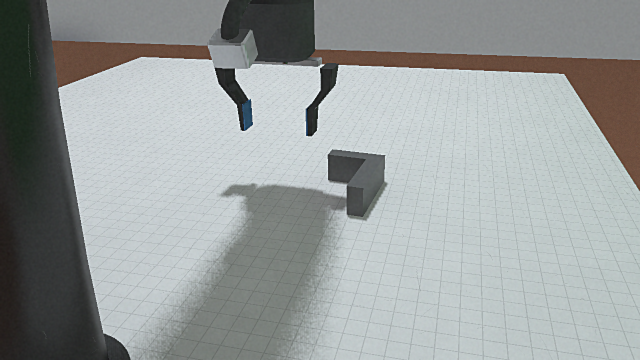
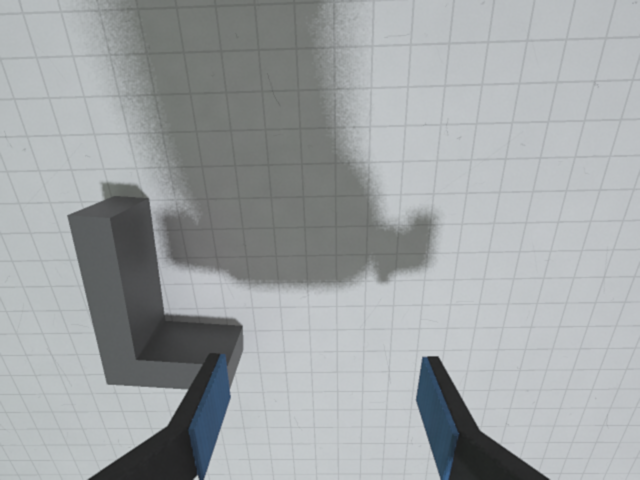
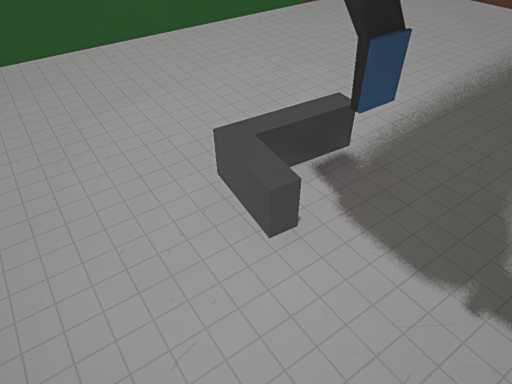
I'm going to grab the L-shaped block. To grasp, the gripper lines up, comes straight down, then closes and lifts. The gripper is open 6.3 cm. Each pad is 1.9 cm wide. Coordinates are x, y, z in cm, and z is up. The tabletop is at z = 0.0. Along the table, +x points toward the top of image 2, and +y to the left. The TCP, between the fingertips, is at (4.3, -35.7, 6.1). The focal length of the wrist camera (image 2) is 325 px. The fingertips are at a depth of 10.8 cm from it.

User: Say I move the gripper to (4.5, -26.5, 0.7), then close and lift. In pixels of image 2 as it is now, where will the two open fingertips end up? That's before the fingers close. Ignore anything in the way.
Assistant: (71, 287) and (199, 289)

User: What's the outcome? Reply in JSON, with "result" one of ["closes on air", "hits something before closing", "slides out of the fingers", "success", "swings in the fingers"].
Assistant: {"result": "success"}

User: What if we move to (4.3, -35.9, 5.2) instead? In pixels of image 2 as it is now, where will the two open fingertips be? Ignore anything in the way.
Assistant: (240, 357) and (417, 359)

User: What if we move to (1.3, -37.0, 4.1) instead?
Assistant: (280, 396) and (429, 398)

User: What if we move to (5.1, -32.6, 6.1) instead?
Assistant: (132, 355) and (326, 357)

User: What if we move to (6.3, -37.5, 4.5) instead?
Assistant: (287, 300) and (466, 302)

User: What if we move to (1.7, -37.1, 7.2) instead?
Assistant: (270, 463) and (463, 467)

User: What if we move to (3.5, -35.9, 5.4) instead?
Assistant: (241, 379) and (417, 381)

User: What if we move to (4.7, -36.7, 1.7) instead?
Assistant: (277, 296) and (417, 297)
